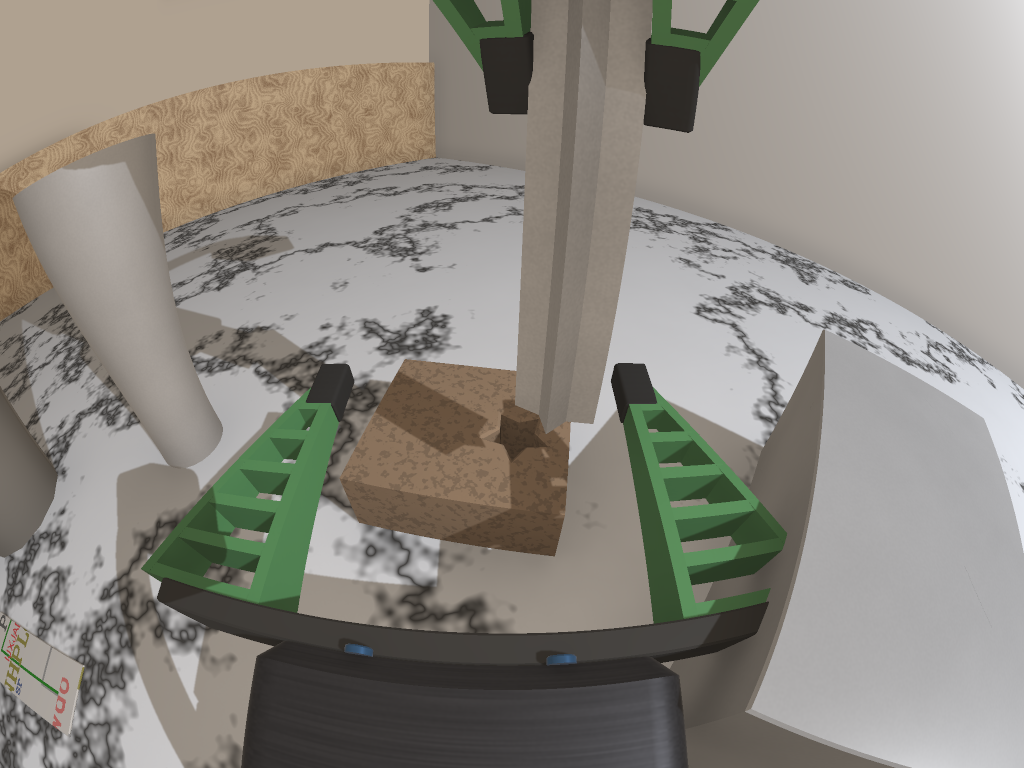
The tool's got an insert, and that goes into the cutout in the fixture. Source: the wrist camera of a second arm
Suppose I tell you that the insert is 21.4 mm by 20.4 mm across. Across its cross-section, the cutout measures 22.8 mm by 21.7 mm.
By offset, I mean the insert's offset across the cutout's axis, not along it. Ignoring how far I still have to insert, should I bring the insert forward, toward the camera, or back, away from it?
I should bring it back.

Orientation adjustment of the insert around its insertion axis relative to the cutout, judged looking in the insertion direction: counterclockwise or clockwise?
counterclockwise

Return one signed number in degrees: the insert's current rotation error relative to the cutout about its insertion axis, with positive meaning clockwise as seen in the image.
10.7

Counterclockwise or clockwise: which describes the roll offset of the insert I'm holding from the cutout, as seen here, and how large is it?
Clockwise, 10.7°.

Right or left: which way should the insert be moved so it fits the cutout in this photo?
left

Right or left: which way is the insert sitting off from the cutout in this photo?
right

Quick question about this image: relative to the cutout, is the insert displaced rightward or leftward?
It's displaced rightward.
